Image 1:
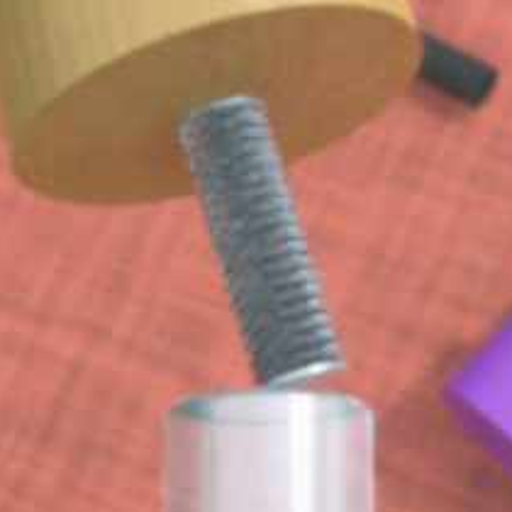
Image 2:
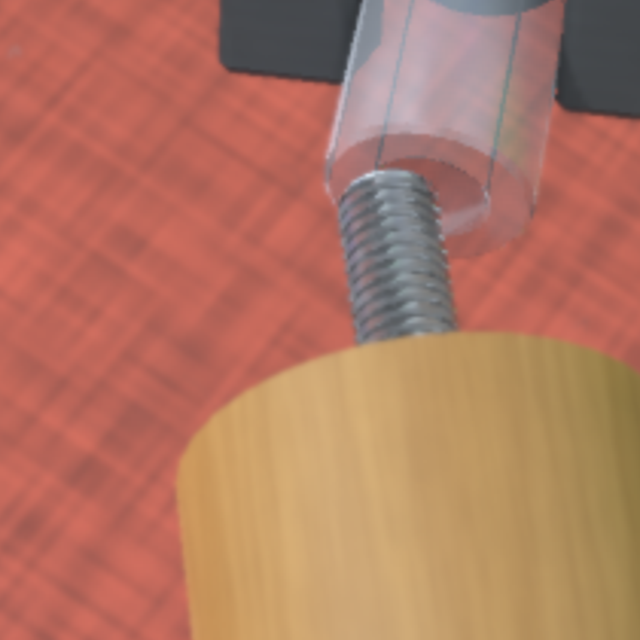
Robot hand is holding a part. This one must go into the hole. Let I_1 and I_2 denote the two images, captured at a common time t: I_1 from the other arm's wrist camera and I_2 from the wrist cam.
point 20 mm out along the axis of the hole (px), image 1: (268, 101)
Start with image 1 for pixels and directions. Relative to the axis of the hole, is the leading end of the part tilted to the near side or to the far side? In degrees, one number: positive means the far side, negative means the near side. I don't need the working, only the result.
0
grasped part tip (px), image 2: (386, 199)
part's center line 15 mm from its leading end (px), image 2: (419, 422)
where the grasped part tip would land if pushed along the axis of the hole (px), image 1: (304, 405)
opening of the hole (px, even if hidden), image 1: (268, 408)
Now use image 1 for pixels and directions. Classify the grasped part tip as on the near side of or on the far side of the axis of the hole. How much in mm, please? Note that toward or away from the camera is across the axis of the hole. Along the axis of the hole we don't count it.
1 mm to the near side
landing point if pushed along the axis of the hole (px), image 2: (390, 182)
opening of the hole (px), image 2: (428, 198)
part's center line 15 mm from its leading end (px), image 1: (233, 160)
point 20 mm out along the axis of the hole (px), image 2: (367, 498)
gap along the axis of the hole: 1 mm
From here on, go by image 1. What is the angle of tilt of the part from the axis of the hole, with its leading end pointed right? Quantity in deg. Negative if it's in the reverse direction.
+17
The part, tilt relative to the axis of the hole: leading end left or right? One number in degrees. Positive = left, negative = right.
-17
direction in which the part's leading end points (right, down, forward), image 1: [0.29, 0.93, -0.21]
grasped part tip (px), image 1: (304, 385)
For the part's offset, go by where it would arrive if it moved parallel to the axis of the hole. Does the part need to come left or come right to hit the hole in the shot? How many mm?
Left, 2 mm
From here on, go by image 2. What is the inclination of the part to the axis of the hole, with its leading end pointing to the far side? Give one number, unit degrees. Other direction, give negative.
+3
